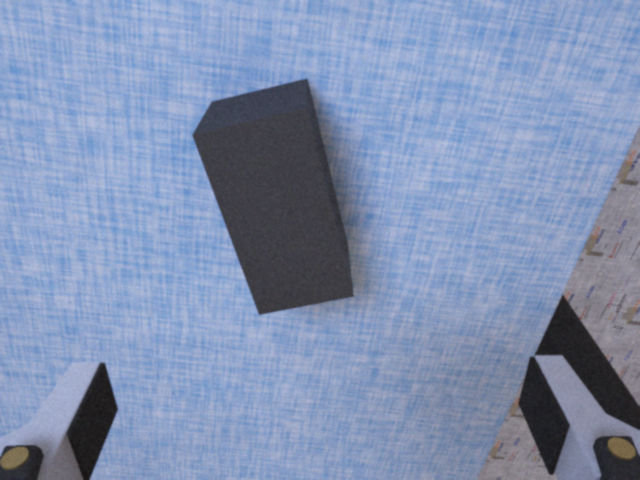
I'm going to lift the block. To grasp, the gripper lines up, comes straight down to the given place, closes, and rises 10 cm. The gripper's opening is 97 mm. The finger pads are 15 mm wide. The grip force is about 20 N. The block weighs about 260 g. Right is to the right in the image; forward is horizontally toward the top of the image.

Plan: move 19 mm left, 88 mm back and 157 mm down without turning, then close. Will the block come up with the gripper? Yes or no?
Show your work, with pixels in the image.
Open fingertips: (198, 294) and (367, 292)
Their height above the table: 31 mm
Way in: clear.
The fingers overlap it by 22 mm from their tips.
They meet a corner or a slope.
That's too steep for friction to hold.
Answer: No

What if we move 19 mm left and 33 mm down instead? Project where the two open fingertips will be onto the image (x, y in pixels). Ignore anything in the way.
(84, 302) and (420, 298)

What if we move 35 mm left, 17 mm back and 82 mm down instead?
(97, 259) and (350, 256)

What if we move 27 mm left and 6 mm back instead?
(4, 406) and (406, 400)
